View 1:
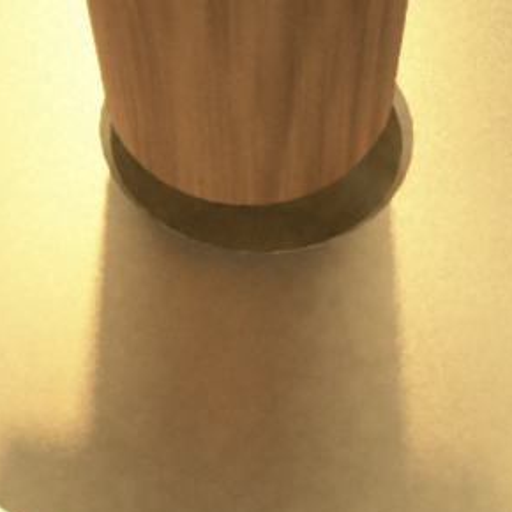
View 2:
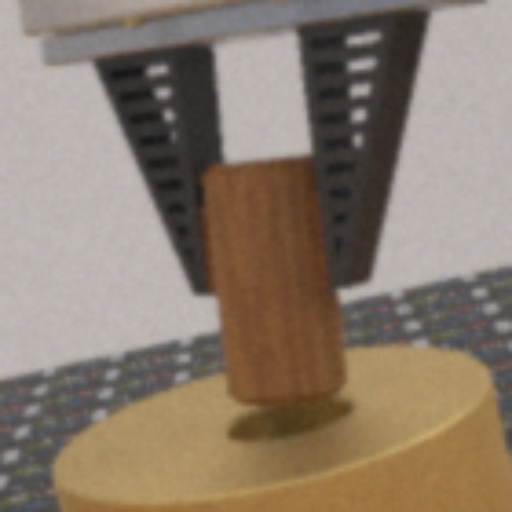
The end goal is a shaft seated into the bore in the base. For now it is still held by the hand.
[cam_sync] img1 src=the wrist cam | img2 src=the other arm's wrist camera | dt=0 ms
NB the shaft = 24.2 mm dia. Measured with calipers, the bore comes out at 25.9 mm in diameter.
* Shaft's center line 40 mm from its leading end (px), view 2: [266, 198]
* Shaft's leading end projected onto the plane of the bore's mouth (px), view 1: [247, 129]
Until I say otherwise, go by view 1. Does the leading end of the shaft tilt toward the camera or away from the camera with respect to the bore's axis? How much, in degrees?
Away, 9 degrees
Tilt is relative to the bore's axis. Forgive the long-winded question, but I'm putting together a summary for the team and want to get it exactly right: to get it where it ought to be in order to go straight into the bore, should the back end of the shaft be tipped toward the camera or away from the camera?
Away
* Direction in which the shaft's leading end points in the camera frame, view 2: [0.12, 0.99, 0.09]
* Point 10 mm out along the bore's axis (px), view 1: [262, 28]
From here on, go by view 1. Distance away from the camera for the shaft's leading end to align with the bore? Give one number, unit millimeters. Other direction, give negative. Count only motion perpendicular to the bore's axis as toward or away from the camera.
0
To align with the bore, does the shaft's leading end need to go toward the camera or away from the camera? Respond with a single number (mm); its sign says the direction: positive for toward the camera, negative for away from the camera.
0
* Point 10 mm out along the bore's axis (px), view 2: [277, 369]
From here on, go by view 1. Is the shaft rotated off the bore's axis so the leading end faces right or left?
Right
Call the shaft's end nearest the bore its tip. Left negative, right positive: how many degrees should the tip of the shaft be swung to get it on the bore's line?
-2°
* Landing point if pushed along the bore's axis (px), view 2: [293, 416]
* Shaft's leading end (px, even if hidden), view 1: [249, 92]
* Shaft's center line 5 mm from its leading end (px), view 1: [248, 49]
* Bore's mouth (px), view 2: [288, 417]
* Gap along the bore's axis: 4 mm
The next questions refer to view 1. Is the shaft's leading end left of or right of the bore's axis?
Left
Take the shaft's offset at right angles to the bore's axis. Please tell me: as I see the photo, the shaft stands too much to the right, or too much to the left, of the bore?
Too much to the left
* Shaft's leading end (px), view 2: [288, 396]
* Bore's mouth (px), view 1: [257, 126]
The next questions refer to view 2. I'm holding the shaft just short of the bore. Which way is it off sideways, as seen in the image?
Right.
